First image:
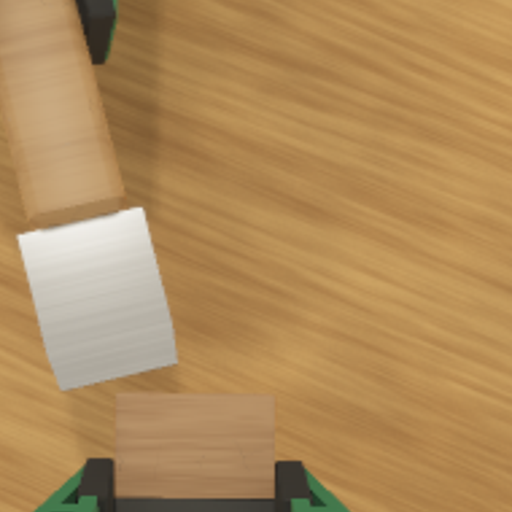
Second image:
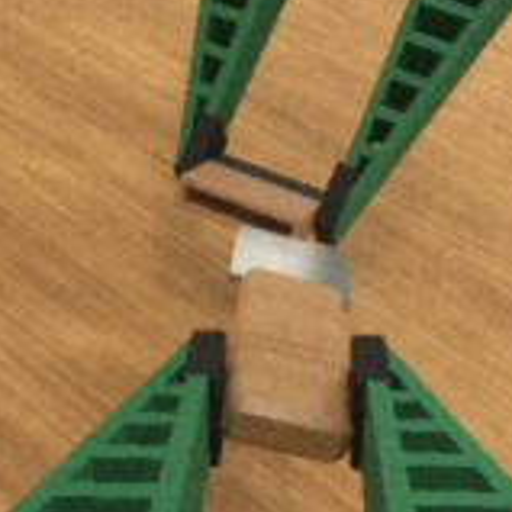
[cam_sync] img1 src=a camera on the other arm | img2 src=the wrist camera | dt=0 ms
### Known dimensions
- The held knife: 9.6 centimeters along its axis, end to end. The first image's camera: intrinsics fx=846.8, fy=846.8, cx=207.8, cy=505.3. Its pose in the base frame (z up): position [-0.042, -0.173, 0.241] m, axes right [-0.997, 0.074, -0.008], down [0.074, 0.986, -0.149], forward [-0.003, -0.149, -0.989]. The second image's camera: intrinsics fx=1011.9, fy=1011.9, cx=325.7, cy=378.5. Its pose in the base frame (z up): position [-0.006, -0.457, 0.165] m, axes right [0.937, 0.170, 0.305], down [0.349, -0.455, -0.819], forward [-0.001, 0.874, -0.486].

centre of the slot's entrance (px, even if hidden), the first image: [195, 396]
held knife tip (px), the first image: [119, 377]
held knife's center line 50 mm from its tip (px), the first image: [63, 154]
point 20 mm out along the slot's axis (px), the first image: [196, 303]
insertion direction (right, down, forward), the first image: [-0.01, 1.00, -0.07]
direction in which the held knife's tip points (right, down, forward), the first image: [0.25, 0.97, -0.07]
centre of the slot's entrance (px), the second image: [236, 213]
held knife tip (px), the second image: [291, 240]
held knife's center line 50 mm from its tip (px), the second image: [289, 321]
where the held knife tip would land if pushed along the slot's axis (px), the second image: [295, 236]
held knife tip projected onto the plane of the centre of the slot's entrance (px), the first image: [119, 396]
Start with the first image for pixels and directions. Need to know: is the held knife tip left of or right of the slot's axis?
left
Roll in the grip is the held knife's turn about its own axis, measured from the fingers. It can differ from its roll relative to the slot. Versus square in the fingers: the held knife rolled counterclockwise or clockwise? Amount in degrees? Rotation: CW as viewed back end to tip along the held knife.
clockwise, 13 deg
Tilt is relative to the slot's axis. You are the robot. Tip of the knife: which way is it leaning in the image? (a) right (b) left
a
